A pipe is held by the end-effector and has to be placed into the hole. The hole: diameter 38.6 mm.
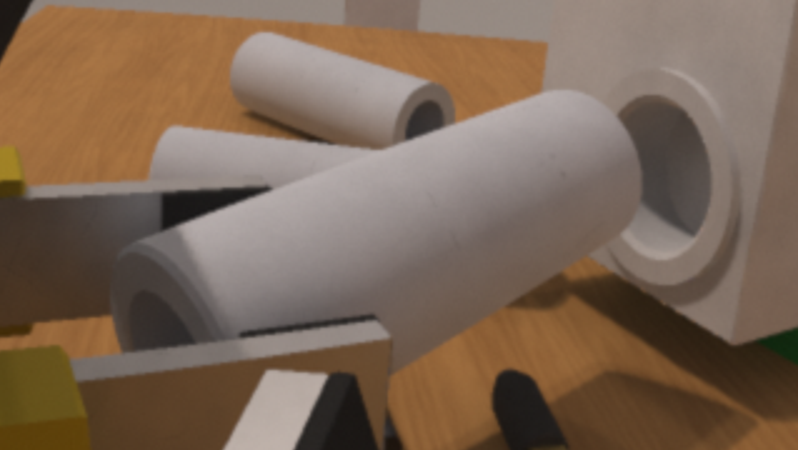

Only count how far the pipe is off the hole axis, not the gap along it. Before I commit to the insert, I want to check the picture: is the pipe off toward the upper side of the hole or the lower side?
It's off toward the upper side in the picture.
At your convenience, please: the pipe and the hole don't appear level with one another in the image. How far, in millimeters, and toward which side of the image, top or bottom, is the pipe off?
Toward the top, 3.9 mm
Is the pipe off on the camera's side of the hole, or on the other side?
the camera's side
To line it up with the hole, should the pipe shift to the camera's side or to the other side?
the other side
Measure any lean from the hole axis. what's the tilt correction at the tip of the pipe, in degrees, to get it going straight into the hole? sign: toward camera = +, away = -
+16°
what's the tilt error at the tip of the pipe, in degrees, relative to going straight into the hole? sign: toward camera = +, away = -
-16°
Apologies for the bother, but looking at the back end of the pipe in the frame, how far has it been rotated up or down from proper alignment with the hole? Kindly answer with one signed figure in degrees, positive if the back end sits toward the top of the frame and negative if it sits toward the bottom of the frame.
-13°
